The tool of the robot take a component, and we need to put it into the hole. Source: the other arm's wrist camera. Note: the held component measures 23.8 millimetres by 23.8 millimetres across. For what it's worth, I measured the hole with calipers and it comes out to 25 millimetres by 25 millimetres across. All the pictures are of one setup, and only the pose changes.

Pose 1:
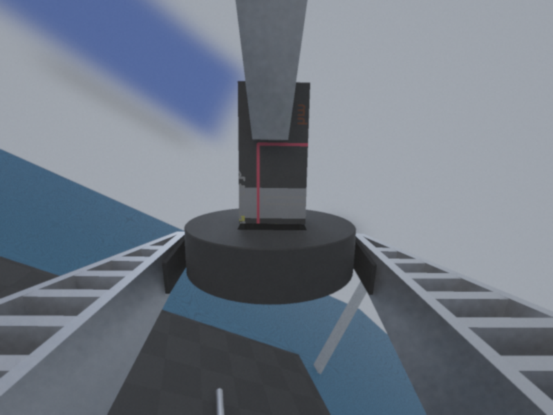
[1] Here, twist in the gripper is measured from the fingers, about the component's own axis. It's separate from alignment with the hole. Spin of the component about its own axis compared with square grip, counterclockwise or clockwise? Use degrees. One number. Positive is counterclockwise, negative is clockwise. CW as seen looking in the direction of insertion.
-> 0
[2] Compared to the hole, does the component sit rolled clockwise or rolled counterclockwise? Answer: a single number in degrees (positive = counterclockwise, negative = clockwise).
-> 0
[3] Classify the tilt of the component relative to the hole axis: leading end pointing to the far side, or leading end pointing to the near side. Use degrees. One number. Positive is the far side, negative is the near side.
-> 0
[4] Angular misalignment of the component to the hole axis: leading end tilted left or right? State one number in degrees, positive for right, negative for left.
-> 0
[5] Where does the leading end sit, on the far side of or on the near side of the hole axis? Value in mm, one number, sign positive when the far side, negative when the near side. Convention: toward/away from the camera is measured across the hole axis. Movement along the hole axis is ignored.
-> 0.0
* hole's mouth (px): (272, 221)
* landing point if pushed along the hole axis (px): (272, 221)
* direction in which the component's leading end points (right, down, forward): [-0.02, 0.98, 0.18]

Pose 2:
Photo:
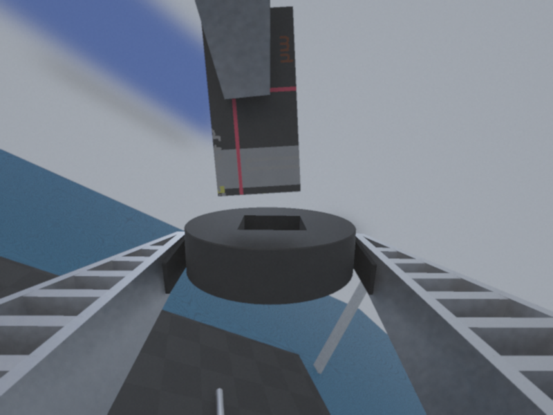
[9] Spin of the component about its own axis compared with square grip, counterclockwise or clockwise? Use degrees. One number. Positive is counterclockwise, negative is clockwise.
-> 0
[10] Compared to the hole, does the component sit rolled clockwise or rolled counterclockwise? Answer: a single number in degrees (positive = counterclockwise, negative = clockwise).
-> 0
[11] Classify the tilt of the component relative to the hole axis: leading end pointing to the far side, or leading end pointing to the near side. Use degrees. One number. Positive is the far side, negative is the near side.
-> 0
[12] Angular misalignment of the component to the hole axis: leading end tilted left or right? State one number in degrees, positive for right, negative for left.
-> 4
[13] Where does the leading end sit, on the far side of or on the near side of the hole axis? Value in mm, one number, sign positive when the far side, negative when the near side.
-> -17.1
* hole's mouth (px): (272, 221)
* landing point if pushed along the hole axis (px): (260, 233)
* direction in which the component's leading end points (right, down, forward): [0.06, 0.98, 0.17]

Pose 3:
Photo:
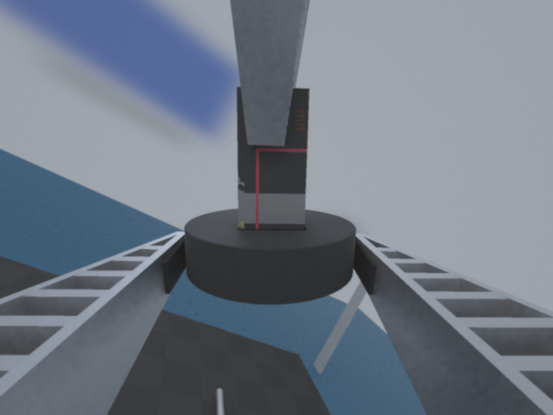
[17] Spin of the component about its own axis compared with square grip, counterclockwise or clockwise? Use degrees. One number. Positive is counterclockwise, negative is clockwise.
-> 4
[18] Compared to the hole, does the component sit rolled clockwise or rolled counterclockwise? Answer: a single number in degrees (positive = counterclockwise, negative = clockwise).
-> 0
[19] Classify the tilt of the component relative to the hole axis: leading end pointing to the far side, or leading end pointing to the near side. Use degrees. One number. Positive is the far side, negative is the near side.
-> 0
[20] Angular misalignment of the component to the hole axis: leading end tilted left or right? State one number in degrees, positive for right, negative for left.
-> 0
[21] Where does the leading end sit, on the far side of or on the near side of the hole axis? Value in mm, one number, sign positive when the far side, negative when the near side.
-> -0.2
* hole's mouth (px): (272, 221)
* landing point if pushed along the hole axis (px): (271, 222)
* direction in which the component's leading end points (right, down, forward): [-0.01, 0.98, 0.19]

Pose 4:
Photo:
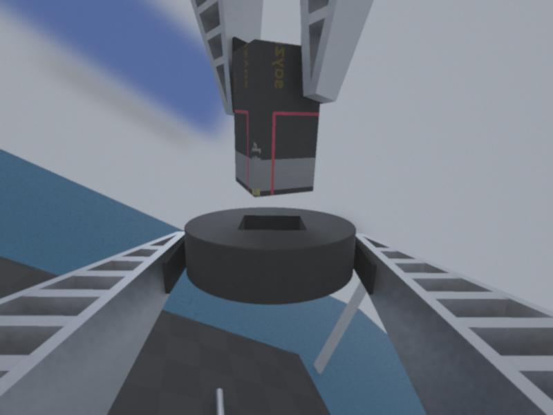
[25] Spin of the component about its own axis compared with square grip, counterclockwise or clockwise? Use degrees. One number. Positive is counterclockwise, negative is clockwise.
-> -24
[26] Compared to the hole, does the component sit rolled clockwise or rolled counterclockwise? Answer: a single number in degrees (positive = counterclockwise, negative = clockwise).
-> 23
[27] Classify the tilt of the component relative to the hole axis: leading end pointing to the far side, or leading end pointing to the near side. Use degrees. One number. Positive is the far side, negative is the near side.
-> 10
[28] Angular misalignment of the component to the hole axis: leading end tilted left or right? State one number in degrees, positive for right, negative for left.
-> -1
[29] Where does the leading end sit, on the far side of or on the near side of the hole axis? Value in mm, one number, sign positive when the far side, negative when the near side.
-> 2.5
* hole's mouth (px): (272, 221)
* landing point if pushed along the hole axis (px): (271, 220)
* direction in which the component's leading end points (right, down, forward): [-0.03, 0.94, 0.35]

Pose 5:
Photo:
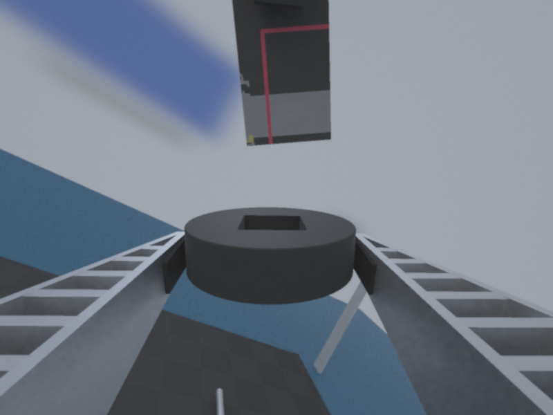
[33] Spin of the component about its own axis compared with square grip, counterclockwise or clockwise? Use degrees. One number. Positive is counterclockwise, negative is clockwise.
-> -1
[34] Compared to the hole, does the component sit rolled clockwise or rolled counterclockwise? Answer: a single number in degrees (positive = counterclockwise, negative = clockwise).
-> 0
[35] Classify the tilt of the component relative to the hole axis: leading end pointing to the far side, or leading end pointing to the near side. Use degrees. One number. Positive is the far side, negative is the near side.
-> 6
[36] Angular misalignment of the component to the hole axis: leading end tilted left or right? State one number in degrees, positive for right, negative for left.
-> 5
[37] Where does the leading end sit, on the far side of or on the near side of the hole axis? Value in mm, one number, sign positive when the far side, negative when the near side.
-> -16.1
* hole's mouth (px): (272, 221)
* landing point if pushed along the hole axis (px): (284, 233)
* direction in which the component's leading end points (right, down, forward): [0.07, 0.96, 0.27]

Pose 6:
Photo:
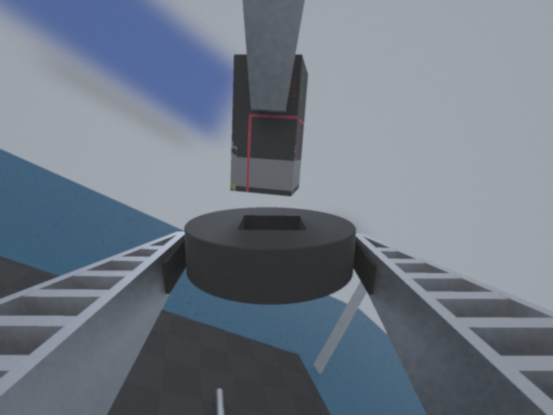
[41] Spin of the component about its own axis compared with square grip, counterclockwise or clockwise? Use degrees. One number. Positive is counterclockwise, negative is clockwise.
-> -12
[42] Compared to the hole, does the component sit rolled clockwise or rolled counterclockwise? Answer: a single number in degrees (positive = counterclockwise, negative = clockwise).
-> -12
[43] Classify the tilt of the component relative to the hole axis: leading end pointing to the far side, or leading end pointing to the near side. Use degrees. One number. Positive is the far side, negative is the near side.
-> 2
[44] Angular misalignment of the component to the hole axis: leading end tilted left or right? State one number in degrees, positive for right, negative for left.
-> -3
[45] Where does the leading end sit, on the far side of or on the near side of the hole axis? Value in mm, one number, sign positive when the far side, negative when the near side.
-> 6.5
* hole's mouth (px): (272, 221)
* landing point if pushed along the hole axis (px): (267, 218)
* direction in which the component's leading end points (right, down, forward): [-0.06, 0.97, 0.21]

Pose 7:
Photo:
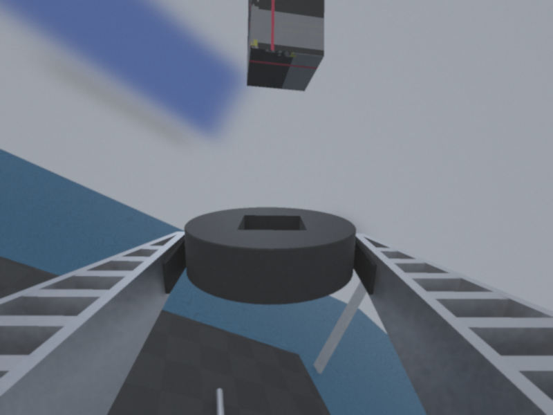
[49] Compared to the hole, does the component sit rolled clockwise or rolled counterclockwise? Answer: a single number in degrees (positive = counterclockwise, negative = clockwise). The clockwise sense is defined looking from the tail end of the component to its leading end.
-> 8
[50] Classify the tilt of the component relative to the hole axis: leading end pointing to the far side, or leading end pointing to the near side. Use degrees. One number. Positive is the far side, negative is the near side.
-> -13
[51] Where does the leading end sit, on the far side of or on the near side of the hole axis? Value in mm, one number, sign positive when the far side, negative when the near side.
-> -1.4
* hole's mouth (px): (272, 221)
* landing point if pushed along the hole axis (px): (278, 222)
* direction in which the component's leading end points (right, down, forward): [-0.01, 1.00, -0.05]

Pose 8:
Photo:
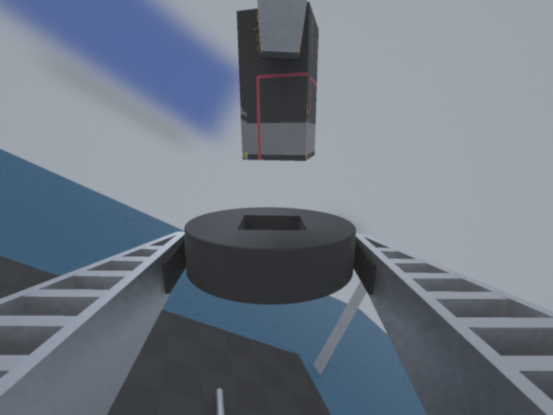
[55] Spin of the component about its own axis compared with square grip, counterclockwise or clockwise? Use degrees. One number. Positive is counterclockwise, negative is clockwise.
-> -16
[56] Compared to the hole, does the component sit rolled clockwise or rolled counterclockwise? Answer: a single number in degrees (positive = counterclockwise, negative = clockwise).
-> -16
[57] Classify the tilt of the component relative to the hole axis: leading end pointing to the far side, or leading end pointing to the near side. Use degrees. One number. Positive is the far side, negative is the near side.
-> 5
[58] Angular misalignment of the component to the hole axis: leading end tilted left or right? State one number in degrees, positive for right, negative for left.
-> 1
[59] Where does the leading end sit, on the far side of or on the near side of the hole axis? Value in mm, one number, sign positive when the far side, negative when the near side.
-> 4.5
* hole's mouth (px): (272, 221)
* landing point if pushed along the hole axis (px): (280, 219)
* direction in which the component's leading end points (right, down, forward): [0.01, 0.96, 0.27]
